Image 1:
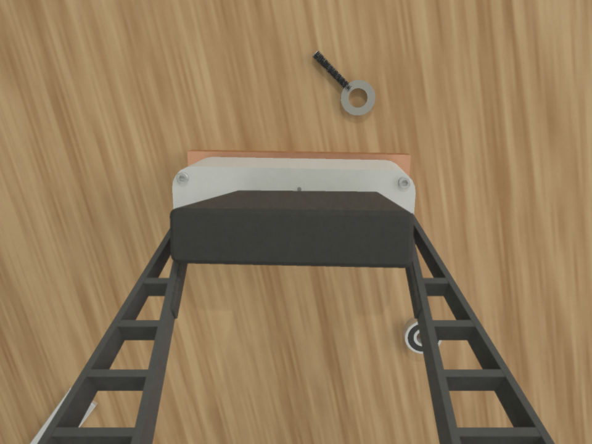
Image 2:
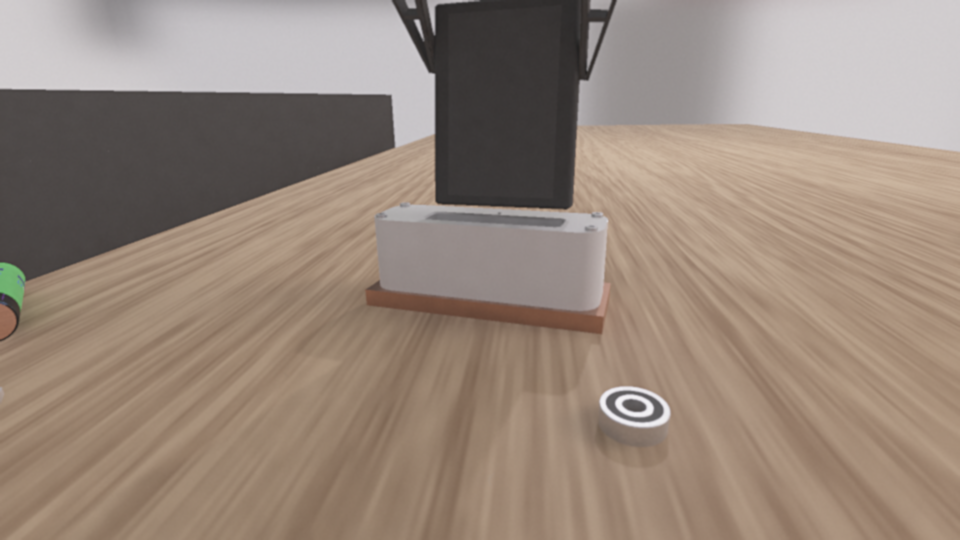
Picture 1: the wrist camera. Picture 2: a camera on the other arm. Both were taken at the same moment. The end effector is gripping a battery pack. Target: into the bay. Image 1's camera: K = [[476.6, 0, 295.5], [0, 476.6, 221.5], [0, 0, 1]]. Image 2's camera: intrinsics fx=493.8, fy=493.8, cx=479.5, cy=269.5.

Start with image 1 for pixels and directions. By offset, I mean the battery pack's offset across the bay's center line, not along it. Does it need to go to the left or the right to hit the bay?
left
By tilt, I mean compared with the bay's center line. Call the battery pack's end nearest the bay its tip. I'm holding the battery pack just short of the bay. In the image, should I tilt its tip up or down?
Up
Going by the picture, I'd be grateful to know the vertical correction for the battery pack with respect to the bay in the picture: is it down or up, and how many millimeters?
Down, 4.5 mm
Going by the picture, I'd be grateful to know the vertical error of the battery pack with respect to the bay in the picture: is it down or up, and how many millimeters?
Up, 4.5 mm
